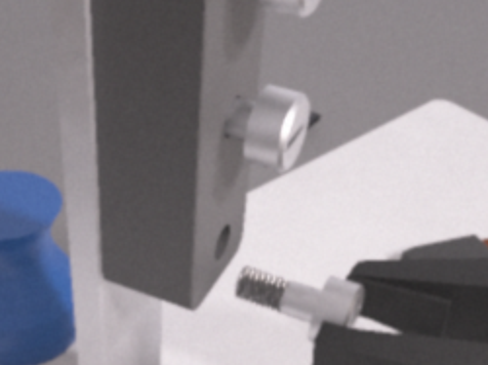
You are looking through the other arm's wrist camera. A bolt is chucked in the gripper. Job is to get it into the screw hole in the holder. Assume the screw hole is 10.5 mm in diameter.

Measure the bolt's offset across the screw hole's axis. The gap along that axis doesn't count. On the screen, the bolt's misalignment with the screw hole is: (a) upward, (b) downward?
(b) downward
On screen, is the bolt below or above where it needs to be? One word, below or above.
below
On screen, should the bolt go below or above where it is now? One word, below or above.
above
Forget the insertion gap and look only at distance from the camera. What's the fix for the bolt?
Move it toward the camera.
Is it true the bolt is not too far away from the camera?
No
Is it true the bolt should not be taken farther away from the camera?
Yes
